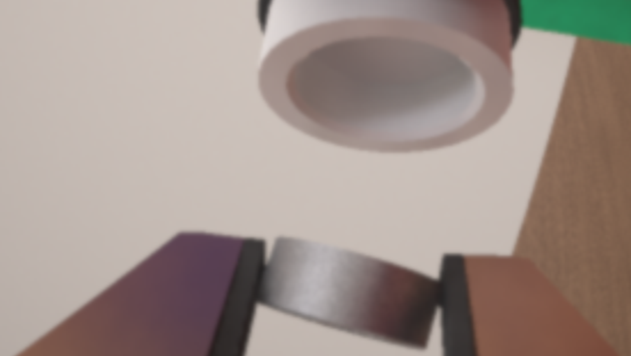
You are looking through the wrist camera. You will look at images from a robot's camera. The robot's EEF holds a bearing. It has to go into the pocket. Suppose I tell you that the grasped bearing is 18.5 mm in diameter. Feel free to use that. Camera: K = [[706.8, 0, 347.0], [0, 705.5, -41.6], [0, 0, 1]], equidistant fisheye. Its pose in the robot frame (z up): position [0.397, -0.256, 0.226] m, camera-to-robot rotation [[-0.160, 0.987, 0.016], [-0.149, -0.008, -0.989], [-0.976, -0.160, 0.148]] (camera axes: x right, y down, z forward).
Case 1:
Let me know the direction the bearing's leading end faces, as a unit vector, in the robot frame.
[-0.85, -0.53, -0.07]
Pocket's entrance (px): [385, 95]
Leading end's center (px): [359, 264]
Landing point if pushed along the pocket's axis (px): [369, 144]
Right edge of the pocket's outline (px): [475, 100]
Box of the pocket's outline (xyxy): [294, 41, 476, 138]
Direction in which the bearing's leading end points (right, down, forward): [0.28, -0.82, 0.50]
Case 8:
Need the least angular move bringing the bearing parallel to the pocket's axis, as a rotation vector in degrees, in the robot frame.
[-7, 10, 11]
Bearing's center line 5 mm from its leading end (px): [345, 308]
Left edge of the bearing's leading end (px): [276, 239]
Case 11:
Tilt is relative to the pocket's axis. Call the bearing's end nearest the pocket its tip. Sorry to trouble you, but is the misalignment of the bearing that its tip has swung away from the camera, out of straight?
No
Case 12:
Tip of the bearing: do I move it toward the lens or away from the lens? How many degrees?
Away from the lens, 10.8°
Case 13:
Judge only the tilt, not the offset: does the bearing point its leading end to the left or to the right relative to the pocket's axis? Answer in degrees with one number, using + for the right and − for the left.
11.7
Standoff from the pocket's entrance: 14.7 mm
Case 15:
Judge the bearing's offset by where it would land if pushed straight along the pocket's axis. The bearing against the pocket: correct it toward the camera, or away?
toward the camera
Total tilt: 15.9°
